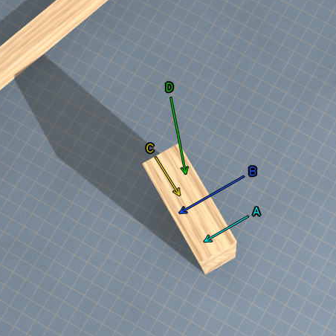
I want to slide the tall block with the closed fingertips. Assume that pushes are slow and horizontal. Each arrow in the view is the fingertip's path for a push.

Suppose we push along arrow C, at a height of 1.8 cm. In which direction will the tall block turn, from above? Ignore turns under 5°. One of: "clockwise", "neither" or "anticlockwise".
neither
